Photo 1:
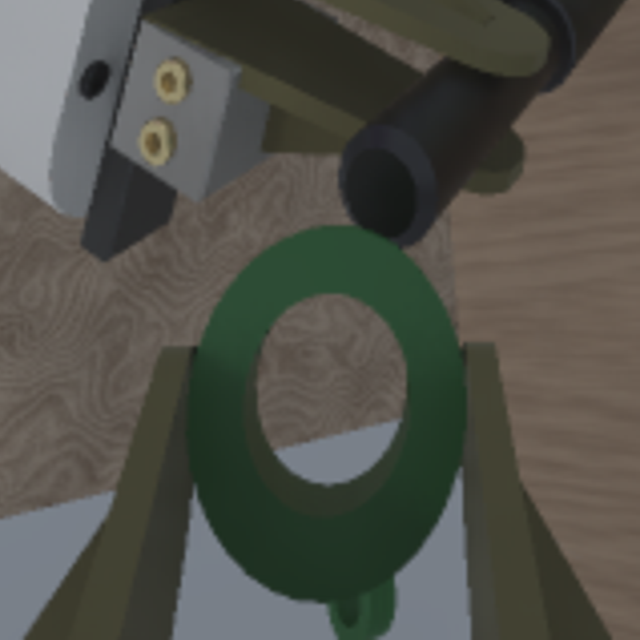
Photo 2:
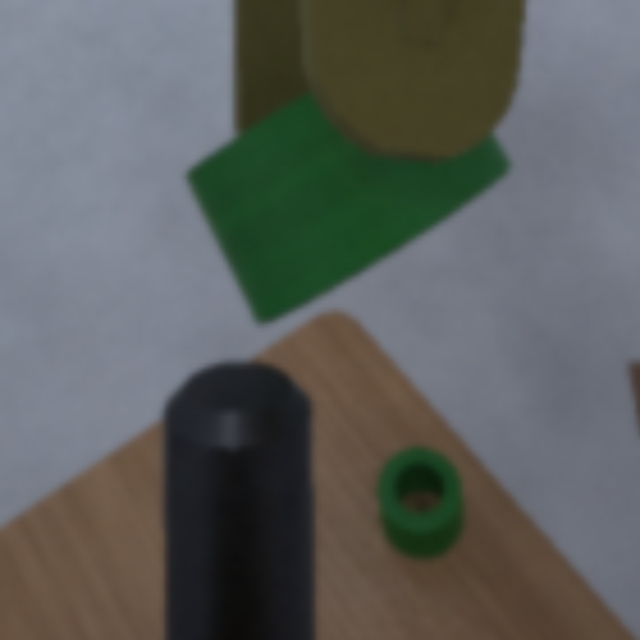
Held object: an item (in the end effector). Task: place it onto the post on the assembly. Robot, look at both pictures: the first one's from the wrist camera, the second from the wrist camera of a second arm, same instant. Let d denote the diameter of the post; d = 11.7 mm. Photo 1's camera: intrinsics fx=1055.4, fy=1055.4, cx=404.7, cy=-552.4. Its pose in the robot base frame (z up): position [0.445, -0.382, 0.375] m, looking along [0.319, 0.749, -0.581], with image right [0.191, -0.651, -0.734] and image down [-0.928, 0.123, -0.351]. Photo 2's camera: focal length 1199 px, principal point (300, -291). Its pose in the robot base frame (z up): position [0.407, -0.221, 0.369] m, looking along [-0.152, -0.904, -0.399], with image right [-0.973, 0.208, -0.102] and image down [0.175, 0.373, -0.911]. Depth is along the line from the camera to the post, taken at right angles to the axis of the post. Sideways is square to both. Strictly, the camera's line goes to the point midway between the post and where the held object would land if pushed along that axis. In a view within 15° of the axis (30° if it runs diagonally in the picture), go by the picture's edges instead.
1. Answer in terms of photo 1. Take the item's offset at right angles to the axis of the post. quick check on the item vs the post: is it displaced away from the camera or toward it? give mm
away from the camera, 10 mm

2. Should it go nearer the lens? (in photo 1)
Yes

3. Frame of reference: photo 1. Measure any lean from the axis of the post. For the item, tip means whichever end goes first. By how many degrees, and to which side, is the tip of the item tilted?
2° to the left

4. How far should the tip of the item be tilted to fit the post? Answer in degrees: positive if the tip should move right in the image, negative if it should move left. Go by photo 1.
+2°

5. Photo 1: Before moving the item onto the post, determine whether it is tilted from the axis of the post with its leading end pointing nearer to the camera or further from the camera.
further
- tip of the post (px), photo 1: (380, 192)
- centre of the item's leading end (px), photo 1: (331, 380)
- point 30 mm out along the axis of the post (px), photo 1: (226, 354)
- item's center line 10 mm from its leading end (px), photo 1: (328, 396)
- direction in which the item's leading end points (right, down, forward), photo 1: [-0.03, 0.58, 0.81]
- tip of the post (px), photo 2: (238, 385)
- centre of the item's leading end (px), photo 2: (387, 243)
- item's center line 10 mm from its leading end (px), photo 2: (326, 129)
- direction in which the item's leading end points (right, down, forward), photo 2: [0.49, 0.81, -0.32]
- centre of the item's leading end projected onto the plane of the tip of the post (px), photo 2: (389, 367)
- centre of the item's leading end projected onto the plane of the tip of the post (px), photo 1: (373, 325)

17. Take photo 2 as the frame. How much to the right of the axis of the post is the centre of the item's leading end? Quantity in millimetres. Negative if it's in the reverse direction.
12

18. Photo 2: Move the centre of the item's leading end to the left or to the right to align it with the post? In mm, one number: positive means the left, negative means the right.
12

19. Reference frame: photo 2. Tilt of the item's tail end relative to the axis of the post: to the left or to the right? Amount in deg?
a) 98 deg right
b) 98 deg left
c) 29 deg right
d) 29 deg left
d

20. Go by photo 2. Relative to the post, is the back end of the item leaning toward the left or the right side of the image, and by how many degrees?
Toward the left side, 29 degrees
